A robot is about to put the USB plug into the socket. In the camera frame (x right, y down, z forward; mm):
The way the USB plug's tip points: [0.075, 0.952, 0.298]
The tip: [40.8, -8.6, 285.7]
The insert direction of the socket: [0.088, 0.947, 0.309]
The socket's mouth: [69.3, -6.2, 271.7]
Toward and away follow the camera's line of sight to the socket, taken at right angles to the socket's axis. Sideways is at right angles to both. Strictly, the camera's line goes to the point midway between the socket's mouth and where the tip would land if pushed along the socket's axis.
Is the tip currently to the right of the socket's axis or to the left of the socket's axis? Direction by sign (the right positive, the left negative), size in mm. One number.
-31
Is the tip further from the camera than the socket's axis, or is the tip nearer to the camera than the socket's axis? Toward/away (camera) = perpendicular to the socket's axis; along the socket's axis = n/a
further
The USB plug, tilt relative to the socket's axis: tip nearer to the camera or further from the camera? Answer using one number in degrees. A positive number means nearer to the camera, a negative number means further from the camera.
1
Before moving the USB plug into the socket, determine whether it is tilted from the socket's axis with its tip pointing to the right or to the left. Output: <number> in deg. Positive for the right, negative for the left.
-1
